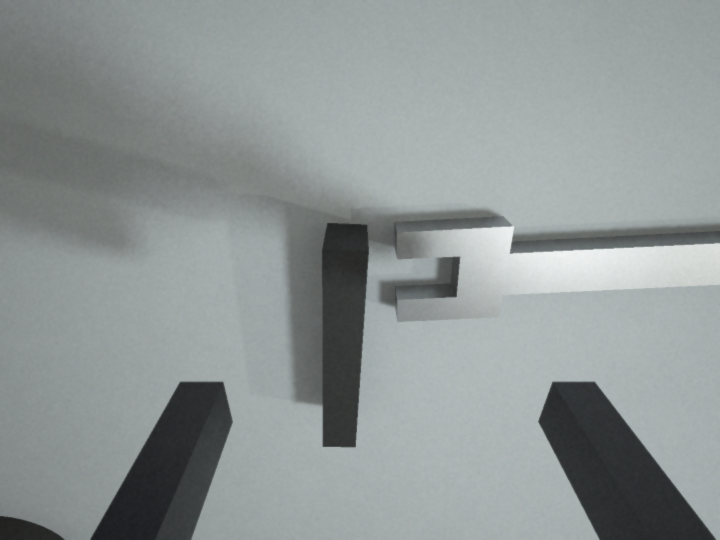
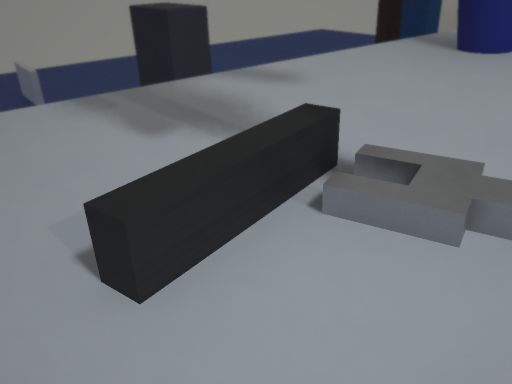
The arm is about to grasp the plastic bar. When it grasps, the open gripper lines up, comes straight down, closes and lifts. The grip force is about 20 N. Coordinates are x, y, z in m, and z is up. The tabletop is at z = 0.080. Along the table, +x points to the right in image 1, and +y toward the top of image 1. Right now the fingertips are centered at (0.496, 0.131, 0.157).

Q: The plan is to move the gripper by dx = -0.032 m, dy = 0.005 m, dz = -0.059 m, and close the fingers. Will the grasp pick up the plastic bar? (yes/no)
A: yes
